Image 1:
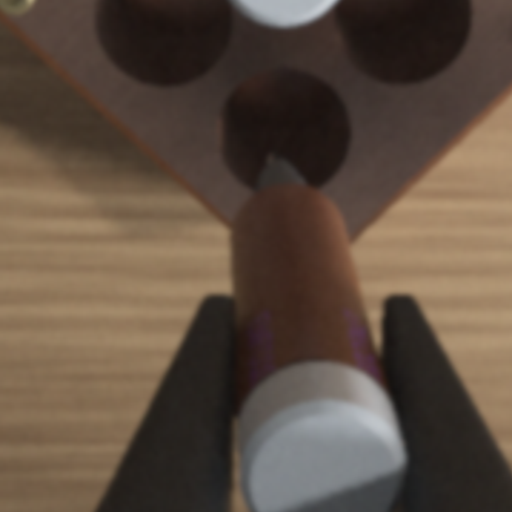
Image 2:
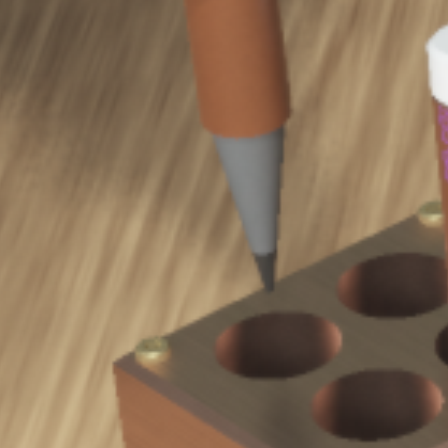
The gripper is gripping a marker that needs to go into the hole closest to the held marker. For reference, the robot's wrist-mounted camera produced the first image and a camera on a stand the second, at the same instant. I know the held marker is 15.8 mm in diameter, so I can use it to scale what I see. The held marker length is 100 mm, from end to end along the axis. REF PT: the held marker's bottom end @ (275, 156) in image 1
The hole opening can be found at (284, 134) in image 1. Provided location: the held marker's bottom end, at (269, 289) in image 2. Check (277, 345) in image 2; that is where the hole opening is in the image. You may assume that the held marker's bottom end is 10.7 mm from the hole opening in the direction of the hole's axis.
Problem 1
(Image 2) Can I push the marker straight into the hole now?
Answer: Not yet. Swing the marker's tail end 3 degrees to the far side, pivoting on its leading end. Then push it straight in.
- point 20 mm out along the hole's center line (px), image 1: (284, 171)
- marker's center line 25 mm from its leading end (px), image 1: (283, 209)
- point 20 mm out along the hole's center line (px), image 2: (266, 248)
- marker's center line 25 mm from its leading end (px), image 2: (253, 170)
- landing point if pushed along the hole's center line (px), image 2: (275, 340)
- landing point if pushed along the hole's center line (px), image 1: (275, 137)
